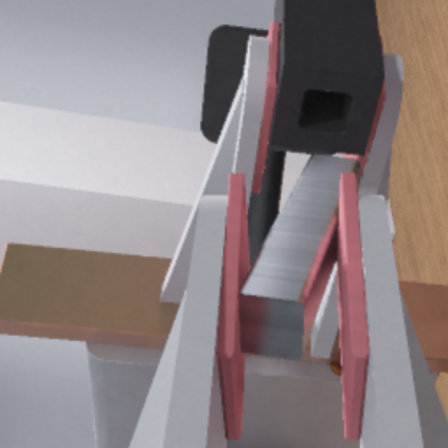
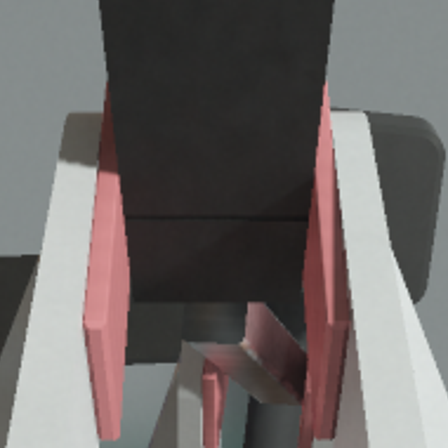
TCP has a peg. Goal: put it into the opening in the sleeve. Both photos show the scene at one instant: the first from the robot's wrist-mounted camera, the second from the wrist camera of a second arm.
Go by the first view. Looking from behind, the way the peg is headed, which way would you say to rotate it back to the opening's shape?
Clockwise.
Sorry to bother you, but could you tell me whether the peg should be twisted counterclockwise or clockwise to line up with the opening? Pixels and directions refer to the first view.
Clockwise
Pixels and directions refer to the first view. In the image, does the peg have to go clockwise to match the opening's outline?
Yes.
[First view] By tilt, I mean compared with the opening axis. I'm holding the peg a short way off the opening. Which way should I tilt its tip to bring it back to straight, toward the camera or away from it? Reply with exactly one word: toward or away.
toward
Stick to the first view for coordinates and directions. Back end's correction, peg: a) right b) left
a
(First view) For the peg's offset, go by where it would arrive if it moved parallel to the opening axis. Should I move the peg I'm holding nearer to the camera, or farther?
I should move it farther.
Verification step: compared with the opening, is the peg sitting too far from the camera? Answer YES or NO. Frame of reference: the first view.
NO
